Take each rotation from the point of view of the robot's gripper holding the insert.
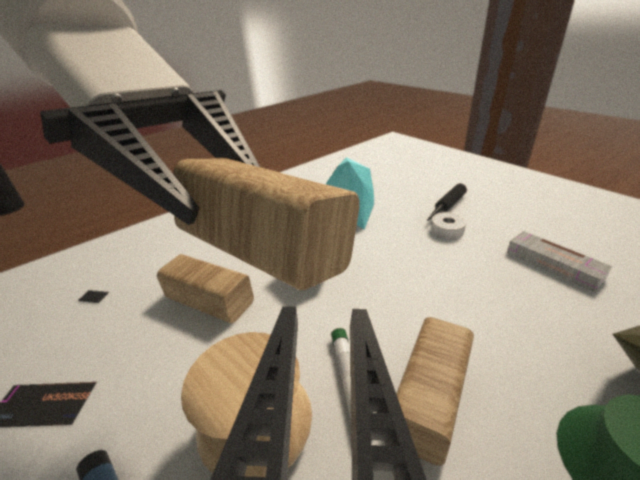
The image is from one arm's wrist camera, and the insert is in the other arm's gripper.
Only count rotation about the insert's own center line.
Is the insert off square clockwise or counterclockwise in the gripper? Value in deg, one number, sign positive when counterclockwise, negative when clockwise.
12
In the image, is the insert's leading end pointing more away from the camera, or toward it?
Toward
